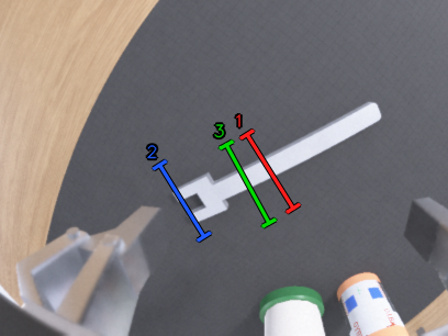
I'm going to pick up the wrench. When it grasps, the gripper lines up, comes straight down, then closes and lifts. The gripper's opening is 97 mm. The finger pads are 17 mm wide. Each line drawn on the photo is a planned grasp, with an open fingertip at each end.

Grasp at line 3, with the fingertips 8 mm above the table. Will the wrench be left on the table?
No.
